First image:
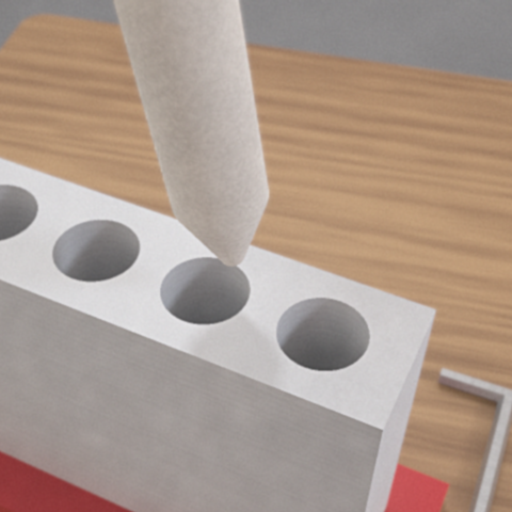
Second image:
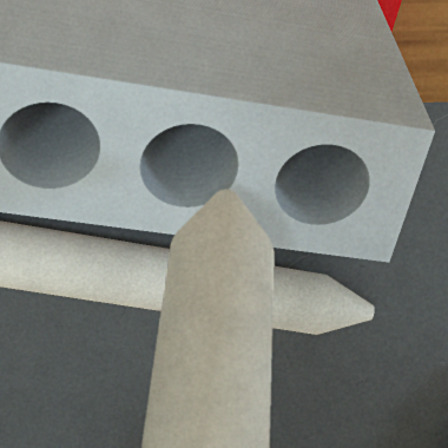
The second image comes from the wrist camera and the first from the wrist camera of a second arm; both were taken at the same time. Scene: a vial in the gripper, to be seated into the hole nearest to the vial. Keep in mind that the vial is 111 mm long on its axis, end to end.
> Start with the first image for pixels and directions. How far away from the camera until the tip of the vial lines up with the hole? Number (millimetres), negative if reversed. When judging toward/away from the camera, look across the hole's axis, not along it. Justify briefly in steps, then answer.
The first image: tip at (233, 257), hole at (205, 289)
The second image: tip at (226, 199), hole at (189, 166)
Let g be the gap along the axis, d the offset away from the first image's camera, and s the offset to the right in the first image
s ≈ 5.0 mm
In the first image it looks 5.0 mm out along the axis: 0.66 g + 0.75 d - 0.02 s = 5.0
In the second image it looks 5.6 mm out along the axis: 0.54 g - 0.82 d - 0.19 s = 5.6
Solving: g = 9.6 mm, d = -1.7 mm
Final answer: 1.7
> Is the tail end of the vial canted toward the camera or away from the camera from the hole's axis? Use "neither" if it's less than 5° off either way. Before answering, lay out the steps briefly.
Tip at (233, 257)
30 mm back along its center line: (201, 113)
If it were straight, that would be at (229, 110)
The difference has a component of 0.5 px toward the camera
At about 4.36 px/mm, that's 0.5 / 4.36 = 0.1 mm
Its tail end leans asin(0.1 / 30) = 0° that way
Final answer: neither
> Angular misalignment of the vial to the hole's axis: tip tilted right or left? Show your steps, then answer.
Tip at (233, 257)
30 mm back along its center line: (201, 113)
If it were straight, that would be at (229, 110)
The difference has a component of 28.4 px left
At about 7.13 px/mm, that's 28.4 / 7.13 = 4.0 mm
Its tail end leans asin(4.0 / 30) = 8° that way, so its tip points right
Final answer: Right
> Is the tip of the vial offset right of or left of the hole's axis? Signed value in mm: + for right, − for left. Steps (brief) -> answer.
Tip at (233, 257), hole at (205, 289)
Gap along the axis ≈ 9.6 mm
Pushed straight in, it lands at (234, 295)
Its miss has a component of 28.4 px right
Scale that way ≈ 5.69 px/mm
Offset = 28.4 / 5.69 = 5.0 mm
Final answer: 5.0
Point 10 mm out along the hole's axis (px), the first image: (202, 250)
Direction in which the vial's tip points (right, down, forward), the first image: [0.11, 0.64, 0.76]
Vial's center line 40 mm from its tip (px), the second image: (210, 385)
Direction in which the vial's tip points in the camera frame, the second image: [0.00, -0.53, 0.85]
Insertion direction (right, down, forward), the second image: [-0.13, -0.49, 0.86]
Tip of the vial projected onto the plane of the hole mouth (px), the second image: (221, 165)
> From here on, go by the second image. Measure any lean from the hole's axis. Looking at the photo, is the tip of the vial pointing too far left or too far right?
It's pointing too far right.
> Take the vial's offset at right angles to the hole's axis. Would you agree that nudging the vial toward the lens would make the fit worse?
No
